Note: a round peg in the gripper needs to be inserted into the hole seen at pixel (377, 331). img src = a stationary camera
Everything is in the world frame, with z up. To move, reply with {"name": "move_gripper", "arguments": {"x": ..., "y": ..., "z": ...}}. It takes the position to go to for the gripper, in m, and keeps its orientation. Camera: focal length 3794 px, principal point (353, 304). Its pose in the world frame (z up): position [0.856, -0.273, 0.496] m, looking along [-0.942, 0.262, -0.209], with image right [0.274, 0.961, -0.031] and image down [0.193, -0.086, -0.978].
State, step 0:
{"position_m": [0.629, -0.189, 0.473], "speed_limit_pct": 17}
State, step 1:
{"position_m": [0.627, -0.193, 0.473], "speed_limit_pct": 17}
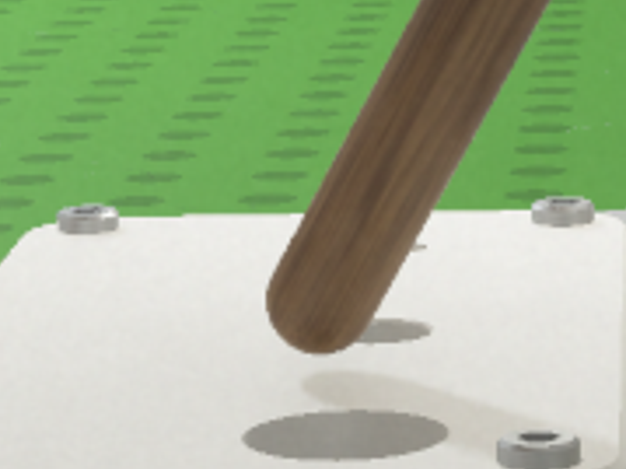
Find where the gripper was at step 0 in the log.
[0.629, -0.189, 0.473]
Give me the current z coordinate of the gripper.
0.473 m
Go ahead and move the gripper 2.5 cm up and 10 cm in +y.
{"name": "move_gripper", "arguments": {"x": 0.627, "y": -0.093, "z": 0.498}}
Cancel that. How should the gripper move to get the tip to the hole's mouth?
{"name": "move_gripper", "arguments": {"x": 0.618, "y": -0.185, "z": 0.471}}
